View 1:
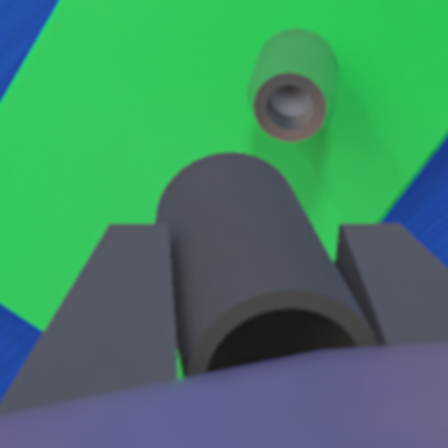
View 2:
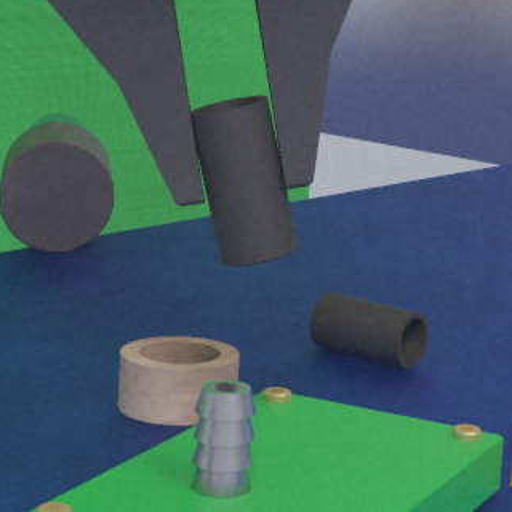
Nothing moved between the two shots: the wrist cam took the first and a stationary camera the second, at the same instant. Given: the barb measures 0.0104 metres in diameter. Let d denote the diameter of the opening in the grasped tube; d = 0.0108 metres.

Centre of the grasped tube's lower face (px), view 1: [226, 218]
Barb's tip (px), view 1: [289, 107]
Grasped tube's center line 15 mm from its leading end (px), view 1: [255, 298]
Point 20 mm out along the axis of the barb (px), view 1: [278, 171]
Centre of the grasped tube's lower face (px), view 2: [260, 254]
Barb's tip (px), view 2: [226, 387]
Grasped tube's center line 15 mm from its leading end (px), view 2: [242, 169]
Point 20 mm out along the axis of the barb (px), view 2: [233, 271]
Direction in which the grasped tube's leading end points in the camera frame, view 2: [0.19, 0.97, 0.15]
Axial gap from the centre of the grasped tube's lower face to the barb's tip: 22 mm
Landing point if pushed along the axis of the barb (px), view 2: [252, 380]
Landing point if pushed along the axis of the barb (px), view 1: [248, 140]

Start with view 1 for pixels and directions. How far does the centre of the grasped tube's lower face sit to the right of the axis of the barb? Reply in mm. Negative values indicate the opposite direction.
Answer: -4

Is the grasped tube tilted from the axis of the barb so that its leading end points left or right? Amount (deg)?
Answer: 14.7° left

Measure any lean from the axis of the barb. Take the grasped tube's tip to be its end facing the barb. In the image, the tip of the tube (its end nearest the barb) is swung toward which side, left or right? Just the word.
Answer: left

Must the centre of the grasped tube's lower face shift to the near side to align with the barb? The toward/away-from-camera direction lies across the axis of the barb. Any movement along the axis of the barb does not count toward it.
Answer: Yes

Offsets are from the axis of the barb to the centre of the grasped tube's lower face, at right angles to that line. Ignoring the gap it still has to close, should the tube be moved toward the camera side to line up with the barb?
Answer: Yes

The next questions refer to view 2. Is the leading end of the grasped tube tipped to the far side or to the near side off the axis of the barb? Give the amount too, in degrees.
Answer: 0.5° to the far side

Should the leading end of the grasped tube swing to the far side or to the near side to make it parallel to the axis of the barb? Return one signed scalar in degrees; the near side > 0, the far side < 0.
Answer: 0.5
